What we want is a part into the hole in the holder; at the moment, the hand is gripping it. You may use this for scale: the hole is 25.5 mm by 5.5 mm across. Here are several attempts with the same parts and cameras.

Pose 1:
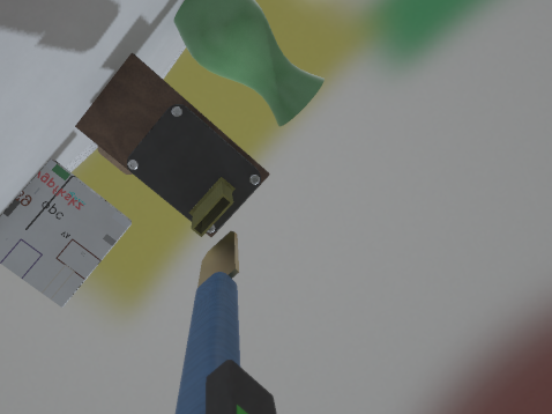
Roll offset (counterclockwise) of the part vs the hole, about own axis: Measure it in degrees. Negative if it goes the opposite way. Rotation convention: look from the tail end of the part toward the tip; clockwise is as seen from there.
-4

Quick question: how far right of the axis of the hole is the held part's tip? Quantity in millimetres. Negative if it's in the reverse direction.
+4
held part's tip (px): [219, 241]
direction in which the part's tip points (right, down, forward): [0.05, -0.25, 0.97]

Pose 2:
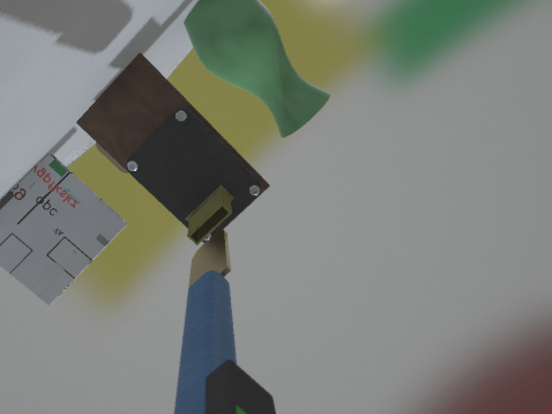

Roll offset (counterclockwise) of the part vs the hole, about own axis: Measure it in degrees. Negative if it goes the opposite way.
0

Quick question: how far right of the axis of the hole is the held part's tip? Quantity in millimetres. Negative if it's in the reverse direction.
0
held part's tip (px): [209, 240]
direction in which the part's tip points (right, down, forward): [0.00, -0.26, 0.97]

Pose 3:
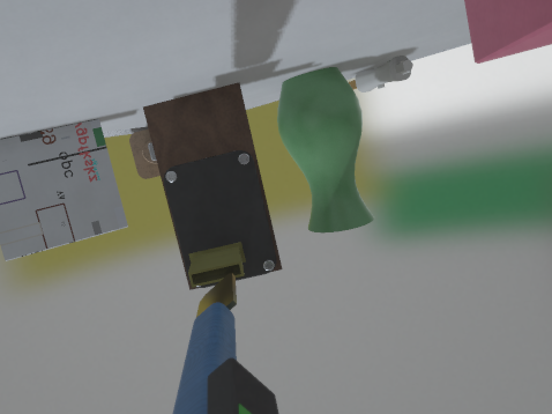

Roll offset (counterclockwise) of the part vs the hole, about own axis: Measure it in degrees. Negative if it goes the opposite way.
+29

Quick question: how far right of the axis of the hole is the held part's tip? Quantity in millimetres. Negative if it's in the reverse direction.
+1
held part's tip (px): [217, 284]
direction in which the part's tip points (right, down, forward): [0.04, -0.05, 1.00]

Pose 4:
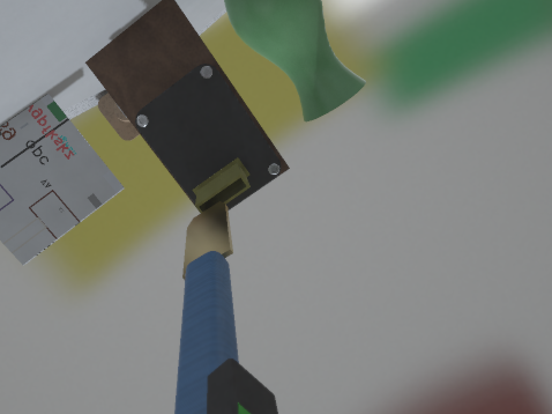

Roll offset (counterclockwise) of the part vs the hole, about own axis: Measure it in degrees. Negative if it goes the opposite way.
-1

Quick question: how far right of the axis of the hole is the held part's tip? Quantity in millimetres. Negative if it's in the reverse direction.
-8
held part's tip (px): [207, 210]
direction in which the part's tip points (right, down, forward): [-0.01, -0.39, 0.92]

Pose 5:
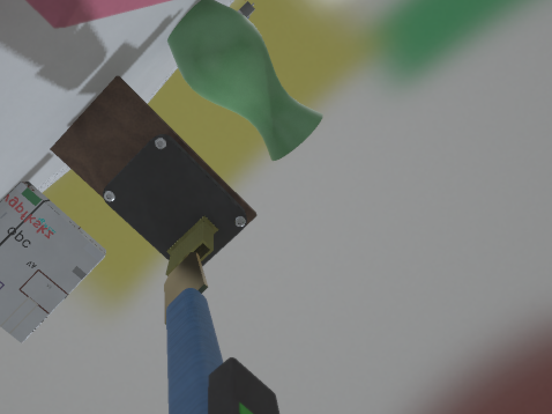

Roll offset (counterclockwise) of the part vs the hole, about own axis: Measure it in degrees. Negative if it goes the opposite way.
0

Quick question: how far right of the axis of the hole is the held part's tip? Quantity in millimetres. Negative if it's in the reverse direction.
-4
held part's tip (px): [180, 264]
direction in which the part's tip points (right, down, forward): [-0.12, -0.15, 0.98]
